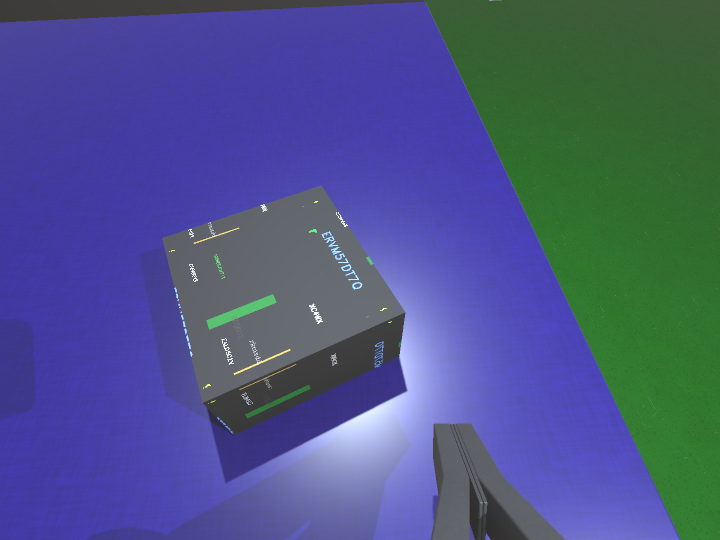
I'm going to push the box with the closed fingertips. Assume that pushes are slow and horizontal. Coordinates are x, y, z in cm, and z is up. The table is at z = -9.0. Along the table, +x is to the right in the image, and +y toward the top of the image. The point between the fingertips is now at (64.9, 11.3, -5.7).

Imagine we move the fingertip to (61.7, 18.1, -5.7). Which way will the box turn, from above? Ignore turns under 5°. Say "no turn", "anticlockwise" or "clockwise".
anticlockwise

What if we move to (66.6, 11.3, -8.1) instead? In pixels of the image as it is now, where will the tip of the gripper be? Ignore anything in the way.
(483, 456)
